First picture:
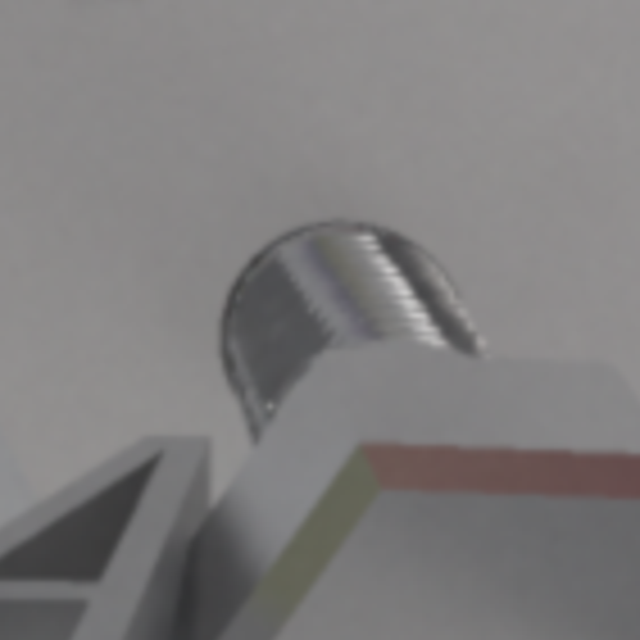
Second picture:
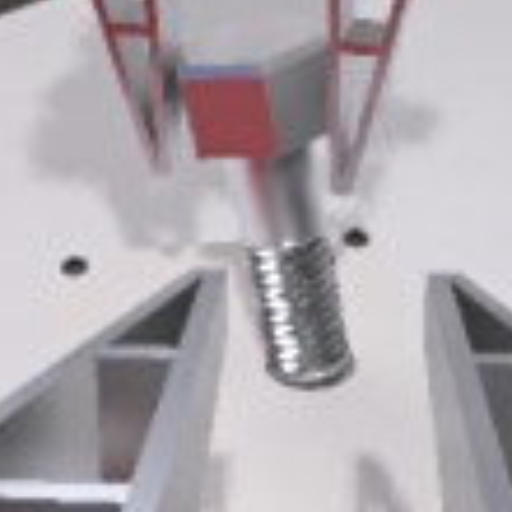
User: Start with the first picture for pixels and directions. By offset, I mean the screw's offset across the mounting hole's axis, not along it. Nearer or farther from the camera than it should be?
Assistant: nearer
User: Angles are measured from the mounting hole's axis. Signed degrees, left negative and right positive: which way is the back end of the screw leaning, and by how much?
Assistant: +9.6°
